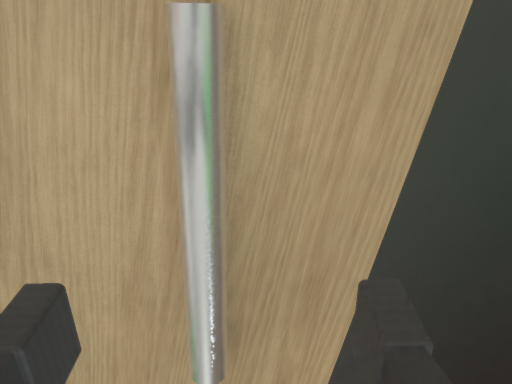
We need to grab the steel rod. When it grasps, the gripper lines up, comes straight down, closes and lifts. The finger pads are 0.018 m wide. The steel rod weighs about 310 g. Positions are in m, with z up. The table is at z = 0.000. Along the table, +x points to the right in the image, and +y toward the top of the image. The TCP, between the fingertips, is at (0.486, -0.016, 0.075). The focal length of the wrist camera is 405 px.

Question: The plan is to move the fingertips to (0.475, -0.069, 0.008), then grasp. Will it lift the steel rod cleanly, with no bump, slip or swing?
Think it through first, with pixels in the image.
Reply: Open fingertips: (132, 302) and (279, 300)
Their height above the table: 0.008 m
Way in: clear.
The fingers overlap it by 0.010 m from their tips.
Width at the pads: 0.018 m
Once gripped, the pads press on it head-on.
Weight: about 310 g
Center of mass: (203, 225), 0.039 m horizontally from the middle of where it's gripped
The pads can hold that.
Answer: Yes.

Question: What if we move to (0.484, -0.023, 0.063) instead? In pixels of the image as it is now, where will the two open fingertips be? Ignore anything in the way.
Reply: (88, 307) and (330, 304)

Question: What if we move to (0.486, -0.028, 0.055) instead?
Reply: (111, 300) and (333, 297)

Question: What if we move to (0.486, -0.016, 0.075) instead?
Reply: (74, 319) and (353, 315)

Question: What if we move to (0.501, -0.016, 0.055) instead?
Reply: (159, 265) and (392, 262)
